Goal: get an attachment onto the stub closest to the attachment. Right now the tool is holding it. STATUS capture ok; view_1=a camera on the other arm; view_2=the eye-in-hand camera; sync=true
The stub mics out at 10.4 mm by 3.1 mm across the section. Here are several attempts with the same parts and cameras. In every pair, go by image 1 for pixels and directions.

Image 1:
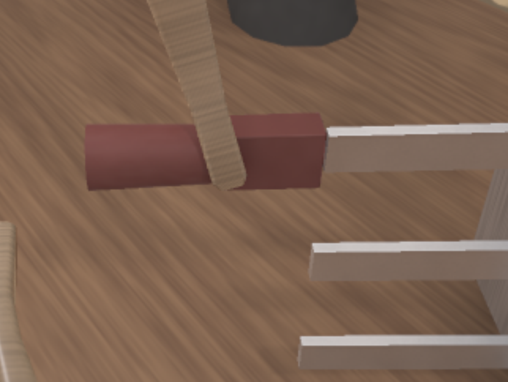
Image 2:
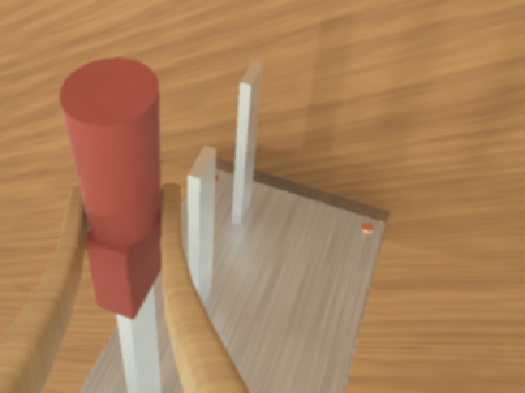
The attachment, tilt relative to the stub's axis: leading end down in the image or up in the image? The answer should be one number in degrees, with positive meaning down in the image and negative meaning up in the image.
0
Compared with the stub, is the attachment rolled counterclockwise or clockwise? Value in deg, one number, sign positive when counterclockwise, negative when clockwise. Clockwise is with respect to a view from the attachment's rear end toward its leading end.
0
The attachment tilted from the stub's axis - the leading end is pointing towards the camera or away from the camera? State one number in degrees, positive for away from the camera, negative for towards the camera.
0
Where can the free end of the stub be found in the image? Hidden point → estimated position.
(325, 150)
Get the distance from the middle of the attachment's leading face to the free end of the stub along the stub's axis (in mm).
1.2 mm

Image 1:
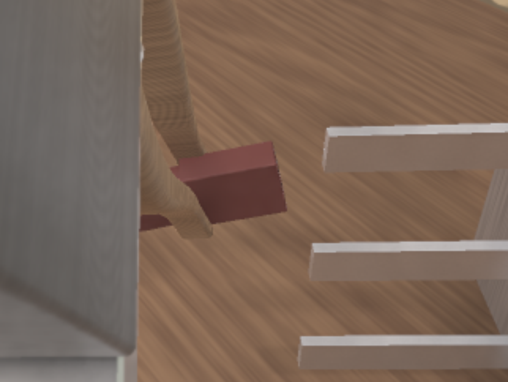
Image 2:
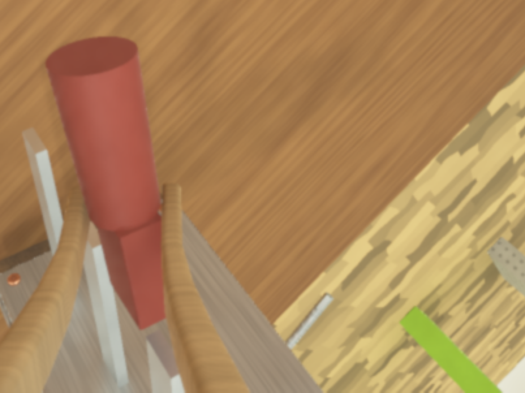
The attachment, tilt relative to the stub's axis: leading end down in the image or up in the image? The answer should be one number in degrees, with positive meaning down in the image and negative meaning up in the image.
-9
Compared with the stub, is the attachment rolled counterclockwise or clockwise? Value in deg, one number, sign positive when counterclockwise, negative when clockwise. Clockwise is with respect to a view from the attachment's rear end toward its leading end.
-2
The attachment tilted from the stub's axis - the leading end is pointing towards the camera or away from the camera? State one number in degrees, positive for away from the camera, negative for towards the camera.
-9
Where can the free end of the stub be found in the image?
(325, 150)
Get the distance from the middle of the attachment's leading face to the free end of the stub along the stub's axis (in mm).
9.4 mm

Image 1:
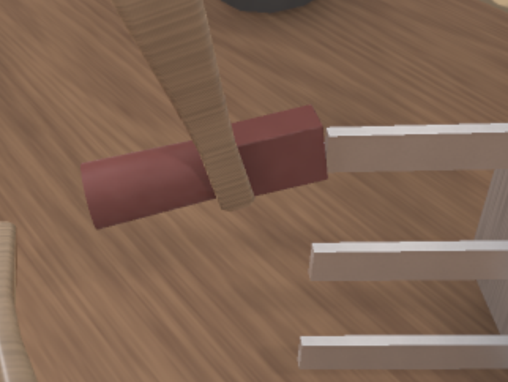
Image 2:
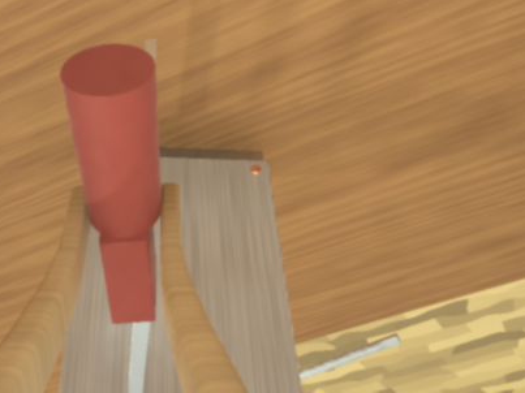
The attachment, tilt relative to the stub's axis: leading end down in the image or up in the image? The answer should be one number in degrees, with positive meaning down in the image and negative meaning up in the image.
-12
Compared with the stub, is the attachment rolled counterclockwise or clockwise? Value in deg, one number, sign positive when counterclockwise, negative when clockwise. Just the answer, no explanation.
0
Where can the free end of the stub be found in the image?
(325, 150)
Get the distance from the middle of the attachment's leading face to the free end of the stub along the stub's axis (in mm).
1.9 mm
